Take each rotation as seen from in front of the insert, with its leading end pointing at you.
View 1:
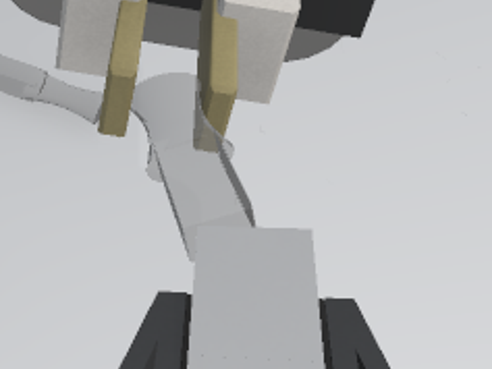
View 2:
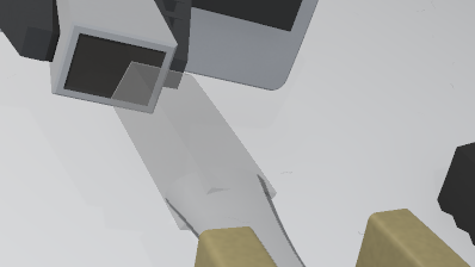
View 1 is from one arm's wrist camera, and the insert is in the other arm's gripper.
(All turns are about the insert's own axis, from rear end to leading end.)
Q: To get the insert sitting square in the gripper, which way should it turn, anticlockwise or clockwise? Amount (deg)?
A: 22° clockwise
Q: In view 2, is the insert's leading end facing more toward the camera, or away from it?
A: away
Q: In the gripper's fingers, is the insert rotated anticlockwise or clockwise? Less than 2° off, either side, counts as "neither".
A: anticlockwise
